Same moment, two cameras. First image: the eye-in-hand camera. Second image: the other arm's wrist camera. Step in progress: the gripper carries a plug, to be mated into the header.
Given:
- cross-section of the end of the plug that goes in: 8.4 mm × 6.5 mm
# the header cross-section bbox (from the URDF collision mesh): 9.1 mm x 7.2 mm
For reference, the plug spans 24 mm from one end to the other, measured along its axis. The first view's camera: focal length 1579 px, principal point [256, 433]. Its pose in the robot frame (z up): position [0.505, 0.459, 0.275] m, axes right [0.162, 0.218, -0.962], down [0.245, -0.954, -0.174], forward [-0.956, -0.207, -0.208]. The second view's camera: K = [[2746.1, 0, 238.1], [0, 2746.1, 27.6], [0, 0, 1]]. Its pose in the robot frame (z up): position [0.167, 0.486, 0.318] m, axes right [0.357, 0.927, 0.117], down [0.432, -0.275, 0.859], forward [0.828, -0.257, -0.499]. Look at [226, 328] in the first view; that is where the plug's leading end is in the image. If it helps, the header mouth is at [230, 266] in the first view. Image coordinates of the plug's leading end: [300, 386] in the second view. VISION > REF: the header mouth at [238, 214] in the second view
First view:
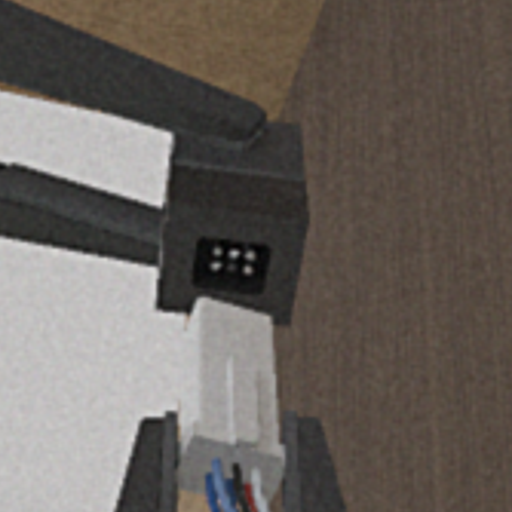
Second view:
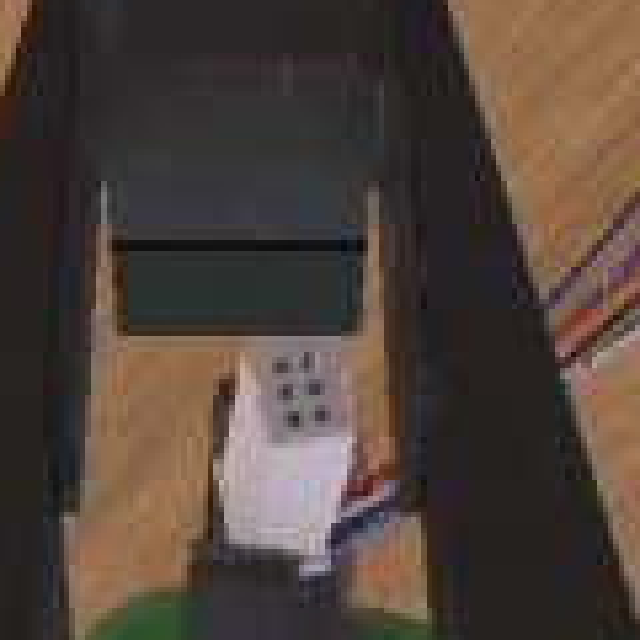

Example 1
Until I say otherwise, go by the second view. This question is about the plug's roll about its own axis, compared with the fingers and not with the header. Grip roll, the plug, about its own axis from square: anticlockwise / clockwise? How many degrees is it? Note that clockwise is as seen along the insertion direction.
20 deg clockwise

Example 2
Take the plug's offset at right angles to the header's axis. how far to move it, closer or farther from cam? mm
farther, 1 mm

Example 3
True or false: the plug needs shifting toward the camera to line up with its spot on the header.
False

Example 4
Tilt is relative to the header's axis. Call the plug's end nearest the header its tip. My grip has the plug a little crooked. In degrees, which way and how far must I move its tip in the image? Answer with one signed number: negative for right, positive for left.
4°

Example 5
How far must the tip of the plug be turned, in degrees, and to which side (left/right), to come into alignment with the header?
4 degrees, left

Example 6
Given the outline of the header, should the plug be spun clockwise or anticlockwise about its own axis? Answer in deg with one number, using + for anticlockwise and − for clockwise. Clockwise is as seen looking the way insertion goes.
12

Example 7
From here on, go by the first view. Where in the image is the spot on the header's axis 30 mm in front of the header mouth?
[231, 401]

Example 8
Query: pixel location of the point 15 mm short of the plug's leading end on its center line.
[228, 414]

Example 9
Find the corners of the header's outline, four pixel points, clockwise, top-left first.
[197, 235], [272, 245], [263, 296], [189, 287]

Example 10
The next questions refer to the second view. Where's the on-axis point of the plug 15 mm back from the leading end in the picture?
[281, 471]

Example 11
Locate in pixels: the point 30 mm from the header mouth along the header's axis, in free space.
[238, 420]

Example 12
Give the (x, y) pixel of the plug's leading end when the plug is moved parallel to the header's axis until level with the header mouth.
[307, 230]

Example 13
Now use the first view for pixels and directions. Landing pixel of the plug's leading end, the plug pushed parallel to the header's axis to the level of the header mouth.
[226, 233]
